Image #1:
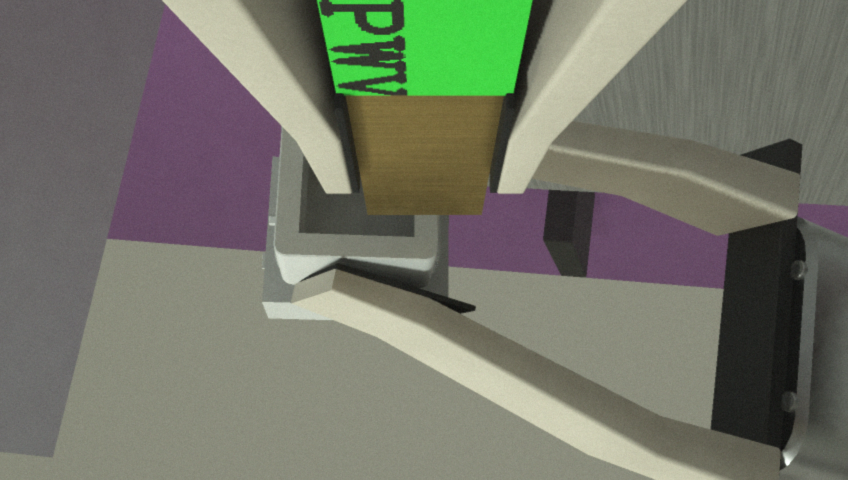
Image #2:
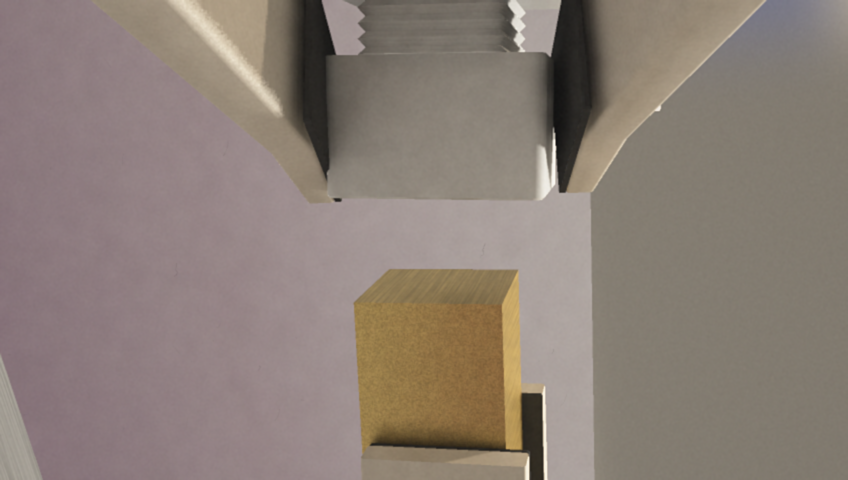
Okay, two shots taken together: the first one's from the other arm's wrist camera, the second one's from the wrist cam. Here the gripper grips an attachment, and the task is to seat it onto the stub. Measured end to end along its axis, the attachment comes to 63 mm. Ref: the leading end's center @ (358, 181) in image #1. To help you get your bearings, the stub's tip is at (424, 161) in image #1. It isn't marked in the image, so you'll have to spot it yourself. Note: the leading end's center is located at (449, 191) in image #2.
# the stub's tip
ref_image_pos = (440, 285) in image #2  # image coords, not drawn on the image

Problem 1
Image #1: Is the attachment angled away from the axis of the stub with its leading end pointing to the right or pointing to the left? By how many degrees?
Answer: 4° right
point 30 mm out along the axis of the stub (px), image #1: (424, 212)
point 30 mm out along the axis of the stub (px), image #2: (432, 79)
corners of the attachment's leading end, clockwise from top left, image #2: (323, 198), (376, 183), (555, 184), (543, 201)
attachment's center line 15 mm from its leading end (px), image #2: (449, 95)
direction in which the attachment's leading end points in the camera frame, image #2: [0.00, 0.99, 0.12]

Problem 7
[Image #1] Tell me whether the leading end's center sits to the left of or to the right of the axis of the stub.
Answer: left

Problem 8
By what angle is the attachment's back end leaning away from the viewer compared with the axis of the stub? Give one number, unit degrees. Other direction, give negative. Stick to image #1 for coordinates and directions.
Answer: -1
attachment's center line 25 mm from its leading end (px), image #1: (358, 222)

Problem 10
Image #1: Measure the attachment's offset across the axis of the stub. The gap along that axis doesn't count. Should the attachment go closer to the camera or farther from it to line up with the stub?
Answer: Closer

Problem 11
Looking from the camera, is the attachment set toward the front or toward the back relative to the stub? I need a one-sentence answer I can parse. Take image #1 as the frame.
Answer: It is set toward the back.

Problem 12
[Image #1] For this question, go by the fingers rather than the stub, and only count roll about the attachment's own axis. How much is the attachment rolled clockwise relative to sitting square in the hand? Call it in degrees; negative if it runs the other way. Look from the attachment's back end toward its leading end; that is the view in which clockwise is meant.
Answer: 10
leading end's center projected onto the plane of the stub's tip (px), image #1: (354, 158)
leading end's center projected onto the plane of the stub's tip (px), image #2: (452, 265)

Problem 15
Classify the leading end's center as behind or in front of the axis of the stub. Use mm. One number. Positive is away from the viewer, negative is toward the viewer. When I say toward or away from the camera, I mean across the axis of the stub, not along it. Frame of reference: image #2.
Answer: 13.0

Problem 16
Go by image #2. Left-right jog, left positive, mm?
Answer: 1.9 mm

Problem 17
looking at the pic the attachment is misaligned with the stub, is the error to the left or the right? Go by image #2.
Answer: to the right
